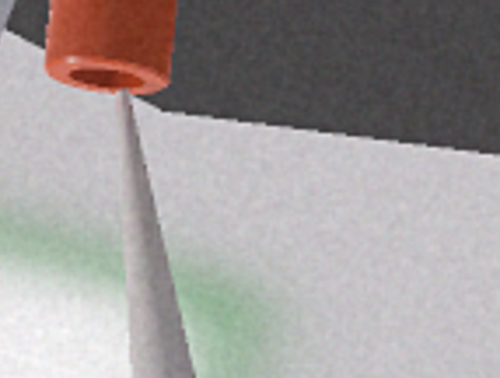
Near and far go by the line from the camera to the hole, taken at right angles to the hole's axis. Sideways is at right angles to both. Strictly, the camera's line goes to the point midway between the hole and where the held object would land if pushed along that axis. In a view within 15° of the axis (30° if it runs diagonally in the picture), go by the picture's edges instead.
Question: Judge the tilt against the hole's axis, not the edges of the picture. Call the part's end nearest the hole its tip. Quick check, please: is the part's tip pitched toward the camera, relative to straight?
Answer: Yes

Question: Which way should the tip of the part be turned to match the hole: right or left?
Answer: Right

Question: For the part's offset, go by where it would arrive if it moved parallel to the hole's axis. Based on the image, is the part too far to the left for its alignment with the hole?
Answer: No

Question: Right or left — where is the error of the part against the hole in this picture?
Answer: Right
